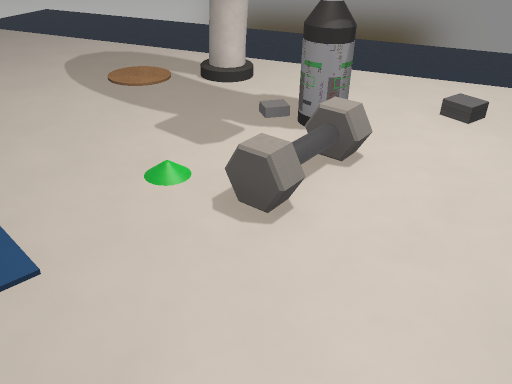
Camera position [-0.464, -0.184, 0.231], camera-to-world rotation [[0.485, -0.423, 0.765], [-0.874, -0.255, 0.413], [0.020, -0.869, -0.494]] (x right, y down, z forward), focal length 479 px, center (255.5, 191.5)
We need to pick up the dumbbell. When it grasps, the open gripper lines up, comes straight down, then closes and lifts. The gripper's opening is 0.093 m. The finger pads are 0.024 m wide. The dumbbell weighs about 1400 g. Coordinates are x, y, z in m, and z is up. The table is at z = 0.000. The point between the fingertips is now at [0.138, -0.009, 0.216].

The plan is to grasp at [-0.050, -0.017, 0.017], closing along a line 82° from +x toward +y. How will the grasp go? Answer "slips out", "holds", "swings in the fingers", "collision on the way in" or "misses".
holds
